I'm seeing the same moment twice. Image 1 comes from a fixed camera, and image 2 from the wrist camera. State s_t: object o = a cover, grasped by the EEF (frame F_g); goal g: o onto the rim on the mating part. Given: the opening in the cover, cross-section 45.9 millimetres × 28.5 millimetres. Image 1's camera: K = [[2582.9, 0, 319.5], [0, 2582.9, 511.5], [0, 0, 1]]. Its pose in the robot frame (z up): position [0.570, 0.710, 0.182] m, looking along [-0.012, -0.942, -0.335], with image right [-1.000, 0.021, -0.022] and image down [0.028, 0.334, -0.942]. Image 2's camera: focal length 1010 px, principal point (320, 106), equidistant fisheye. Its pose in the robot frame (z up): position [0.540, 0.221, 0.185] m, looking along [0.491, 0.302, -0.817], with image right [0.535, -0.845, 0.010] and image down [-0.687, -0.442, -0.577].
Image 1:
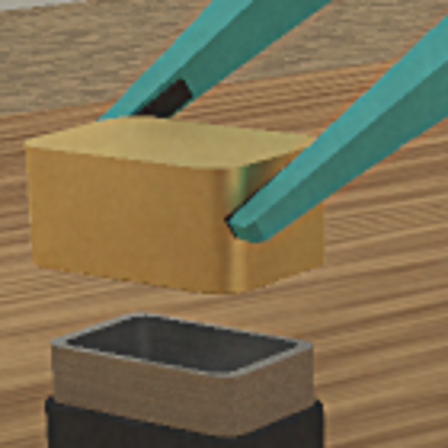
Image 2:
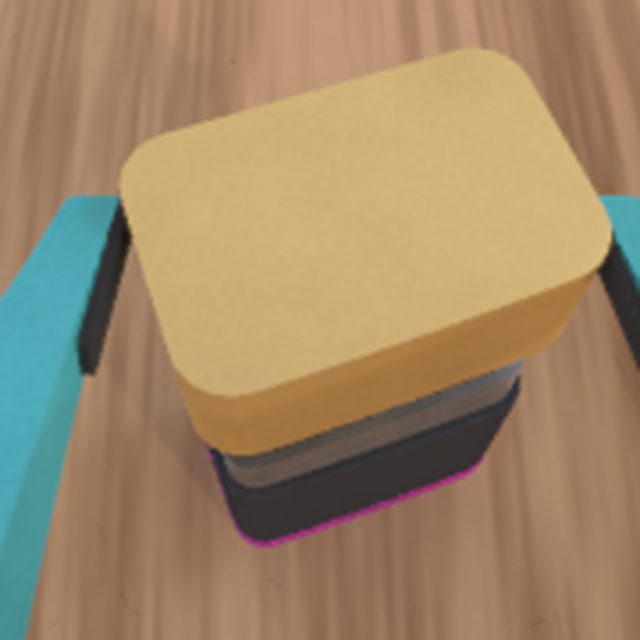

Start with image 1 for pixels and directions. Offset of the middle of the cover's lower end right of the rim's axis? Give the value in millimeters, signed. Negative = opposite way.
0

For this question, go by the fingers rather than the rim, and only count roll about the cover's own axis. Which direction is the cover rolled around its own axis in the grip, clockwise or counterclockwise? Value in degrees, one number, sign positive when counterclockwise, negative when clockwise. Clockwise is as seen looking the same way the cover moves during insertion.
20
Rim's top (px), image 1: (180, 343)
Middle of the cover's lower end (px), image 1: (178, 262)
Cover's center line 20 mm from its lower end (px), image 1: (172, 154)
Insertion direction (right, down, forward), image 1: [0.02, 0.94, 0.33]
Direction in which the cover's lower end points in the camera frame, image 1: [0.03, 0.94, 0.33]
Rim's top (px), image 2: (352, 336)
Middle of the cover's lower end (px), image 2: (355, 291)
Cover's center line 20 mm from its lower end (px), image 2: (364, 215)
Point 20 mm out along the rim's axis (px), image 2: (358, 276)
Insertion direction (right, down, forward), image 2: [-0.01, 0.58, 0.82]
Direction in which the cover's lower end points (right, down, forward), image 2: [-0.02, 0.58, 0.82]
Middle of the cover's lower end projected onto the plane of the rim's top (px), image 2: (351, 337)
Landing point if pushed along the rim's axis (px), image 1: (181, 343)
